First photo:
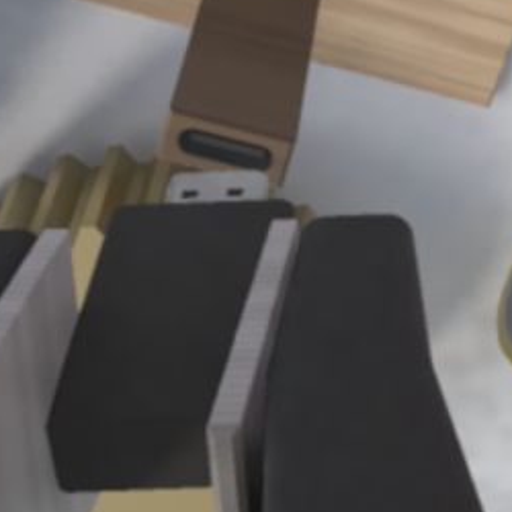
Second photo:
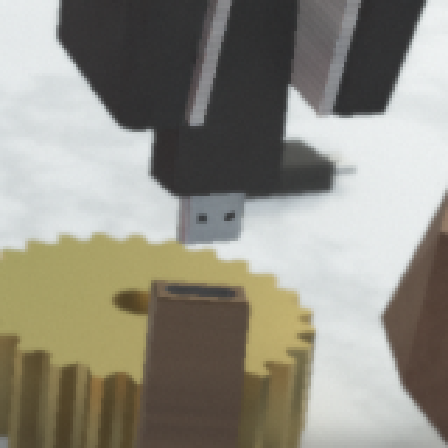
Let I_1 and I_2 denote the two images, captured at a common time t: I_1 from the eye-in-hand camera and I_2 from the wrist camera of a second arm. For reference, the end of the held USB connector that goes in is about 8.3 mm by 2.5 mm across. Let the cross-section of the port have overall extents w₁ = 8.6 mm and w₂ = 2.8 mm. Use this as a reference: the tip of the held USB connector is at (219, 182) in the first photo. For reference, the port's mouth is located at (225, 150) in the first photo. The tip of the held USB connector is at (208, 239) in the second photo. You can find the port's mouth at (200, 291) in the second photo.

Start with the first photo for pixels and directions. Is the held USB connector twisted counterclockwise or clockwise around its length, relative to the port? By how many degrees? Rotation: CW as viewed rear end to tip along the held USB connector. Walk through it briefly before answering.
Across its tip, its midline runs from (170, 184) to (269, 180)
Matched to the port, that would run from (171, 170) to (267, 194)
So it's rolled about 20° counterclockwise
So: counterclockwise, 20°
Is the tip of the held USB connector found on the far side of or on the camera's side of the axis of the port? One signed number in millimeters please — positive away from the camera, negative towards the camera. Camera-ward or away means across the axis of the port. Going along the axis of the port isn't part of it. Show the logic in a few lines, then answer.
The first photo: tip at (219, 182), port at (225, 150)
The second photo: tip at (208, 239), port at (200, 291)
Let g be the gap along the axis, d the offset away from the first photo's camera, and s the offset to the right in the first photo
s ≈ 0.1 mm
In the first photo it looks 2.7 mm out along the axis: 0.57 g + 0.82 d = 2.7
In the second photo it looks 6.1 mm out along the axis: 0.91 g + 0.4 d - 0.09 s = 6.1
Solving: g = 7.6 mm, d = -2.0 mm
So: -2.0
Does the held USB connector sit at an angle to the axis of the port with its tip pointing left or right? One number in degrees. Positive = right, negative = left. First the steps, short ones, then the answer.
Tip at (219, 182)
30 mm back along its center line: (160, 438)
If it were straight, that would be at (161, 437)
The difference has a component of 0.4 px left
At about 15.02 px/mm, that's 0.4 / 15.02 = 0.0 mm
Its rear end leans asin(0.0 / 30) = 0° that way
So: 0
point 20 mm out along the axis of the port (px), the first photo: (192, 294)
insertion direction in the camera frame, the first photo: [-0.01, -0.47, 0.88]
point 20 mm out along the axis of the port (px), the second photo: (216, 134)
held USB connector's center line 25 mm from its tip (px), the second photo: (228, 38)
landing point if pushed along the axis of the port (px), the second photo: (202, 298)
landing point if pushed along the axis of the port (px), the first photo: (231, 133)
